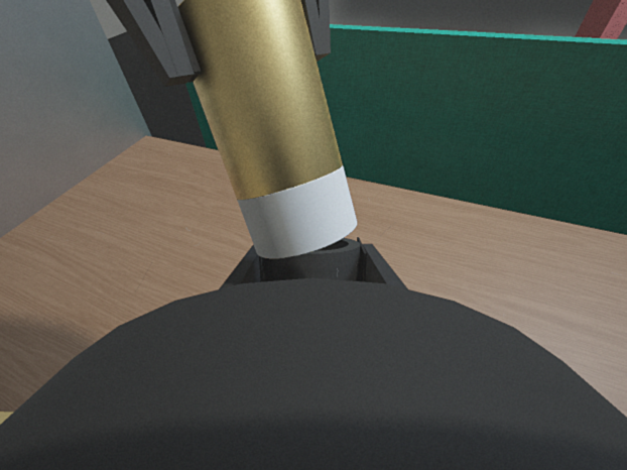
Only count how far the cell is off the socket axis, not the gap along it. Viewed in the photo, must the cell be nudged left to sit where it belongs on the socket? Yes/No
No
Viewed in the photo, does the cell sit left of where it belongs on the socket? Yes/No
Yes
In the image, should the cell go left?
No
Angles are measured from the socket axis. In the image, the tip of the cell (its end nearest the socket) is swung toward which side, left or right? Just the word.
right
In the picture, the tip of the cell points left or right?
right
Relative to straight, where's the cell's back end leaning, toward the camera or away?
It's leaning toward the camera.
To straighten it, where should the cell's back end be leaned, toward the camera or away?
It should be leaned away from the camera.
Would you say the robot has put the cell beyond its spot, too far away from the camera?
No
